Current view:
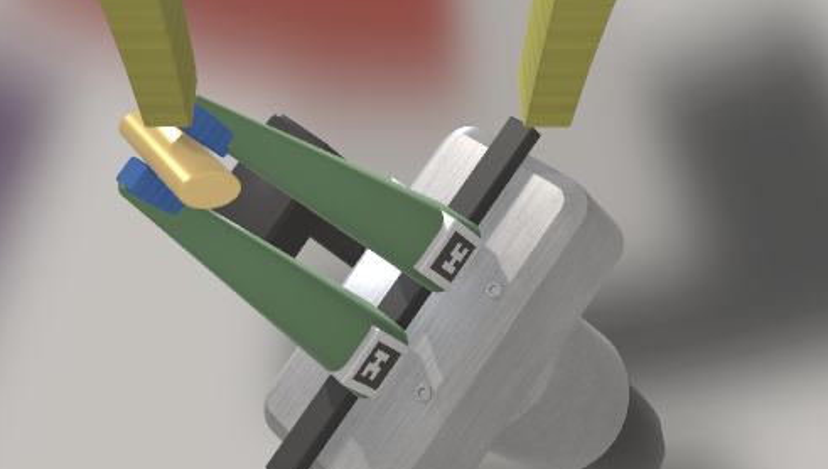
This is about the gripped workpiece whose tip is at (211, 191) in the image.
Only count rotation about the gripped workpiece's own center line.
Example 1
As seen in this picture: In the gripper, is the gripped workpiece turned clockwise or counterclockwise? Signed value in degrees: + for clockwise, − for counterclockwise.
-30

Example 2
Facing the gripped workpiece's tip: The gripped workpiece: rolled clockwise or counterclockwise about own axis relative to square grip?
counterclockwise

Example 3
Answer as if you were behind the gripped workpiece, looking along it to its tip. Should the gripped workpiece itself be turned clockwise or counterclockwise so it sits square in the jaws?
counterclockwise

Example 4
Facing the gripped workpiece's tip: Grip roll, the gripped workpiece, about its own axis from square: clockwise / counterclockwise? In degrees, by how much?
counterclockwise, 30°
